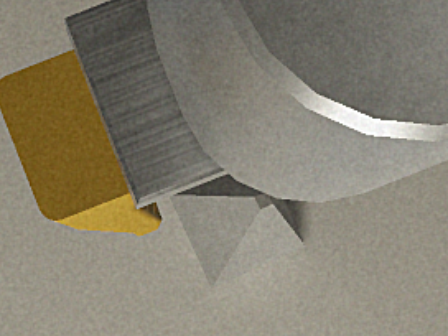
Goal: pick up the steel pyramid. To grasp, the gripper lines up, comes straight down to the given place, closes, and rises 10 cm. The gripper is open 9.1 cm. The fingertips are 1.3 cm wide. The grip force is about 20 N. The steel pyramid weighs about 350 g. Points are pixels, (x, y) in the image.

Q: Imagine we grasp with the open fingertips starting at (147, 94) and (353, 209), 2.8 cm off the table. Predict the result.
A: A finger catches its edge, and pushes it aside.
